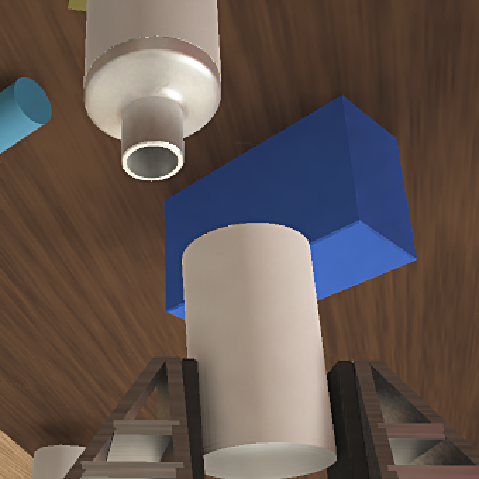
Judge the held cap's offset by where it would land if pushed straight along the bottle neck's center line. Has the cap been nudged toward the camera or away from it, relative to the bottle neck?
Toward it
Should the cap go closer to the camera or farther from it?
Farther
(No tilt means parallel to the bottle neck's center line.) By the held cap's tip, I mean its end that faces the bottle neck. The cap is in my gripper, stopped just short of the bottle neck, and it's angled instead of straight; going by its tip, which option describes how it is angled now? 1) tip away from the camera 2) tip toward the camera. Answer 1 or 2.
2
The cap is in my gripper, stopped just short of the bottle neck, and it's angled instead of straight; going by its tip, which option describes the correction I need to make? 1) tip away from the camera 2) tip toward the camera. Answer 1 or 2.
1
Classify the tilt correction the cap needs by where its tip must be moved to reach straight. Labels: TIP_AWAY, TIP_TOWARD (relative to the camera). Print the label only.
TIP_AWAY
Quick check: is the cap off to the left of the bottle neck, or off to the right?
It's off to the right.
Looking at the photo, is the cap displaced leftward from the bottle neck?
No
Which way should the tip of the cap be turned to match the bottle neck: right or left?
Right
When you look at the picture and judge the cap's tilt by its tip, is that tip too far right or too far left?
The tip is too far left.
